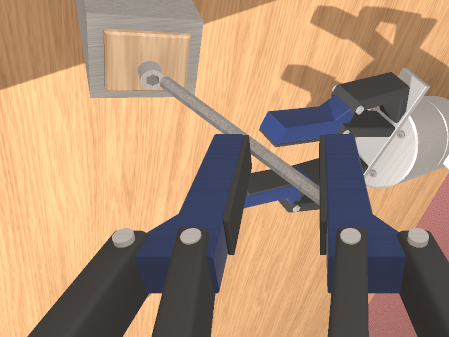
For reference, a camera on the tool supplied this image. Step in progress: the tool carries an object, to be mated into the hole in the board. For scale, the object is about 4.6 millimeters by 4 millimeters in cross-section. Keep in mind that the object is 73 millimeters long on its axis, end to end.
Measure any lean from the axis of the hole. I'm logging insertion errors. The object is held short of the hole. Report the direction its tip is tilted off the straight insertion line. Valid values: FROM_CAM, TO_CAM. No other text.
TO_CAM
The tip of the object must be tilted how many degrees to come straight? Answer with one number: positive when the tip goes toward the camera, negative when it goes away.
-13°
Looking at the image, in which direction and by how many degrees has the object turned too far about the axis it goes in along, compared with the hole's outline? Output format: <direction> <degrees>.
counterclockwise 15
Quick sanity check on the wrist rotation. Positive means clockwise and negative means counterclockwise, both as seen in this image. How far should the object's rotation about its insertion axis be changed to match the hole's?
15°
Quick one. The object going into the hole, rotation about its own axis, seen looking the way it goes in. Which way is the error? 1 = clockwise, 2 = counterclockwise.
2
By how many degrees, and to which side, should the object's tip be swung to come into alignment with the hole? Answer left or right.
27 degrees, right
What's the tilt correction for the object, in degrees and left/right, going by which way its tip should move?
27° right
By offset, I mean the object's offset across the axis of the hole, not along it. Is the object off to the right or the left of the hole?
It's off to the right.
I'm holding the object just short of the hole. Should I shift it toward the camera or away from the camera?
I should shift it away from the camera.
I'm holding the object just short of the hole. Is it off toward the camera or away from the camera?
It's off toward the camera.
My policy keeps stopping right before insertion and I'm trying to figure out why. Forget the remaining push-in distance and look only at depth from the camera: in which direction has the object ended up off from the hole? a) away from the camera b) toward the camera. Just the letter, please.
b
